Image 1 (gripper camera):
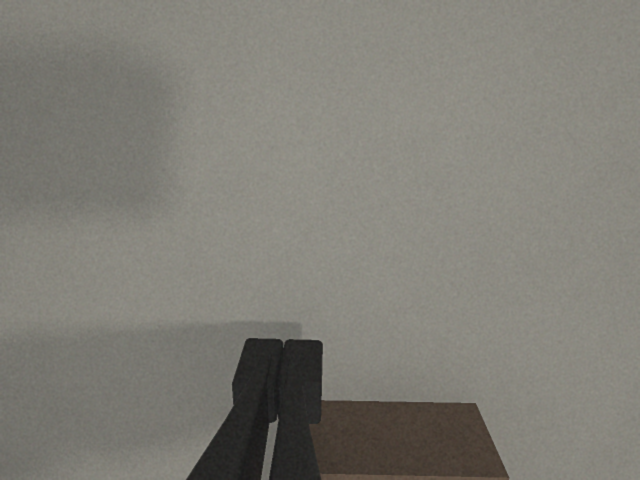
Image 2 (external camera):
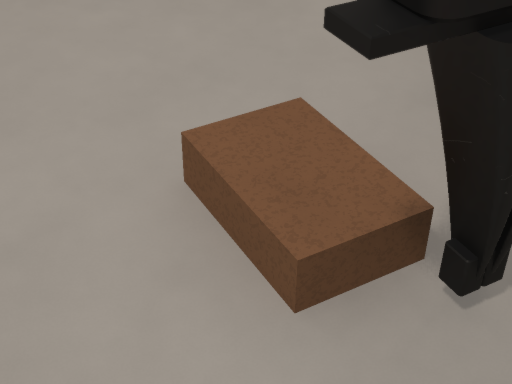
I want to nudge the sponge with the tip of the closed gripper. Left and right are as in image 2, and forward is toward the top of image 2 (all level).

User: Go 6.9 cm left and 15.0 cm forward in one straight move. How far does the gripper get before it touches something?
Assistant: About 1.6 cm
